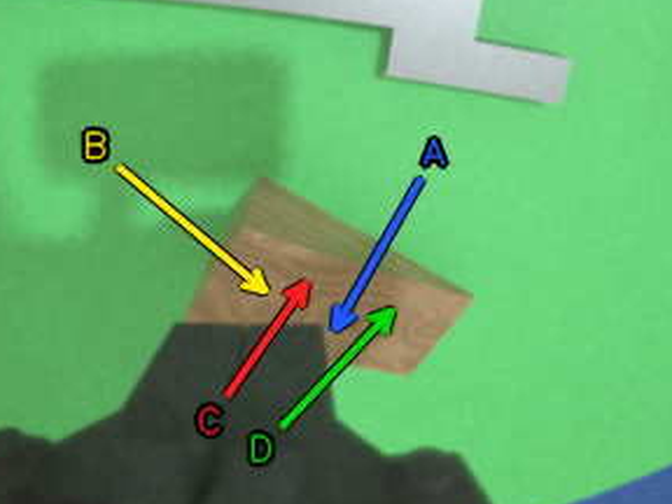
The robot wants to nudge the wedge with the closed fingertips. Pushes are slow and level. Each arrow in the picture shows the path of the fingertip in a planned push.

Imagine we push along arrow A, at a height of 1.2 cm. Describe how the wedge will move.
It slides, and turns clockwise by about 40° (seen from above).
